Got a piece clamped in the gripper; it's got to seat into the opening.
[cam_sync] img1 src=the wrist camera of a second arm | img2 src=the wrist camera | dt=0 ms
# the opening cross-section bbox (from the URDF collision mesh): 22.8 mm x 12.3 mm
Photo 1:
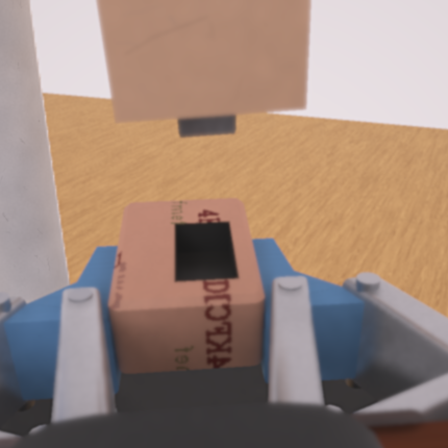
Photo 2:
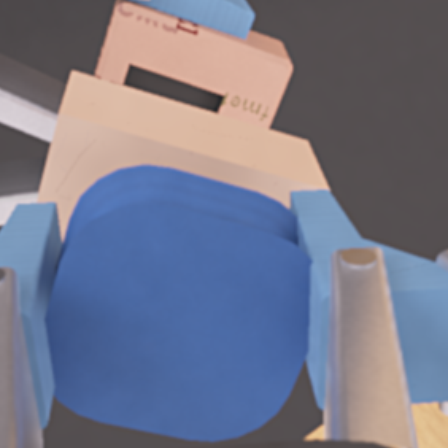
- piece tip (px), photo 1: (203, 117)
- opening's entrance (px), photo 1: (204, 249)
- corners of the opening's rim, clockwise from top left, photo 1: (174, 223), (229, 221), (239, 278), (174, 282)
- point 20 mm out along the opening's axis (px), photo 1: (200, 158)
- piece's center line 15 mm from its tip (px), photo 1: (198, 28)
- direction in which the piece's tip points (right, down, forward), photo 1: [0.03, 0.83, 0.56]
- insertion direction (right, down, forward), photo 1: [0.01, 0.83, 0.56]
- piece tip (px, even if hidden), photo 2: (172, 155)
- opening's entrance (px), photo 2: (169, 104)
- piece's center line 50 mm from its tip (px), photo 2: (179, 277)
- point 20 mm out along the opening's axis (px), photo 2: (170, 136)
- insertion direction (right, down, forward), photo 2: [-0.09, -0.49, 0.86]
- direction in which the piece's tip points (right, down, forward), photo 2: [-0.10, -0.47, 0.88]
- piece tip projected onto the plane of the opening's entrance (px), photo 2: (171, 108)
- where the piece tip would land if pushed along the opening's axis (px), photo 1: (208, 246)
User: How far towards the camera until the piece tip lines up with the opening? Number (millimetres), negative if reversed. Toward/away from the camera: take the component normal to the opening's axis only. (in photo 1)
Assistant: +0.9
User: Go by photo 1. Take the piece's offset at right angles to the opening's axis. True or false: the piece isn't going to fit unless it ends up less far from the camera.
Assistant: True
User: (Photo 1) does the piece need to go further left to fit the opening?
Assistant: yes
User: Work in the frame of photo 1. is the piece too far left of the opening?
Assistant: no
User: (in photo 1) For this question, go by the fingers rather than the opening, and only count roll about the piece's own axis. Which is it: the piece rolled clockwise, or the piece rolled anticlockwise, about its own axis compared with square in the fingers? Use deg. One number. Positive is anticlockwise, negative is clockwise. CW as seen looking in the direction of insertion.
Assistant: -20
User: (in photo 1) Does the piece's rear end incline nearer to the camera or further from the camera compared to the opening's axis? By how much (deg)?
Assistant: 0°
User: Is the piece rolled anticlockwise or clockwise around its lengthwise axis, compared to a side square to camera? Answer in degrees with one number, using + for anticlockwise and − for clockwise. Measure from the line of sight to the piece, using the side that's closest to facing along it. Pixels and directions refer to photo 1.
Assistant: +3
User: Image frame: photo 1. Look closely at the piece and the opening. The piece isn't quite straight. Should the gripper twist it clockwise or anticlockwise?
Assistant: clockwise
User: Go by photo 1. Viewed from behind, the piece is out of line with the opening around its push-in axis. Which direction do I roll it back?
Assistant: Clockwise
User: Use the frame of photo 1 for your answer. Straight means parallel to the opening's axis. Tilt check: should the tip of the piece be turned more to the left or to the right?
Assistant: left
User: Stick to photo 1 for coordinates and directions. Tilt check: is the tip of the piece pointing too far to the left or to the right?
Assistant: right
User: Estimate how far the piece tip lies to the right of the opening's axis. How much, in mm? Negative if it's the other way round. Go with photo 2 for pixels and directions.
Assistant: +0.5
